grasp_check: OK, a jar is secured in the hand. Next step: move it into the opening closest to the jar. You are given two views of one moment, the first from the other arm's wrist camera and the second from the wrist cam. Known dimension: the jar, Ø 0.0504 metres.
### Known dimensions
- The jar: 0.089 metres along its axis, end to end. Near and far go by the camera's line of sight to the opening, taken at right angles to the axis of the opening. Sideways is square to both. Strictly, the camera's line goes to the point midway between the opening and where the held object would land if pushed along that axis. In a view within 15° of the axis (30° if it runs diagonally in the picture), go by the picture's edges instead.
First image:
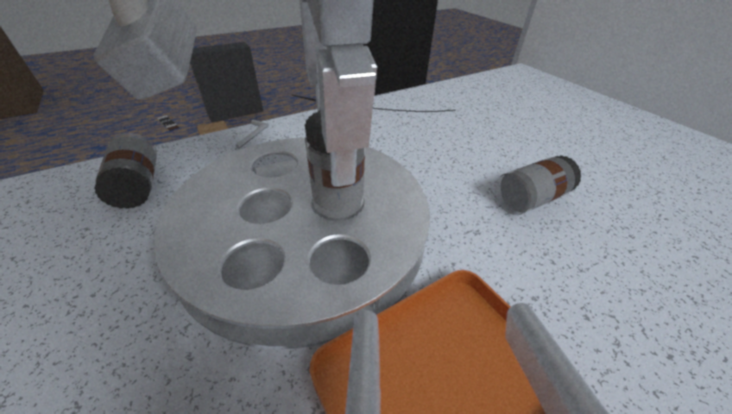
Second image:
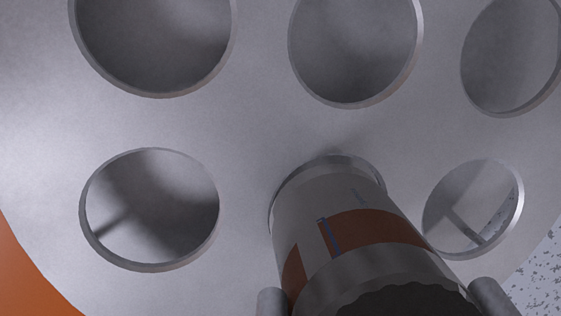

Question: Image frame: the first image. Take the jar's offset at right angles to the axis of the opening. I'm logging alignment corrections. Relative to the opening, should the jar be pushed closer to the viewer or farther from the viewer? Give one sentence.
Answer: It should be pushed farther from the viewer.
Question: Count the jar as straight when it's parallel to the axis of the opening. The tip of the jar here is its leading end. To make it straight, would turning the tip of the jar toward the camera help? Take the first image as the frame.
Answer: Yes
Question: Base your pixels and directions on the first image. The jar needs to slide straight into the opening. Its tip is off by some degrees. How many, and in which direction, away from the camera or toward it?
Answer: 5.8 degrees, away from the camera.
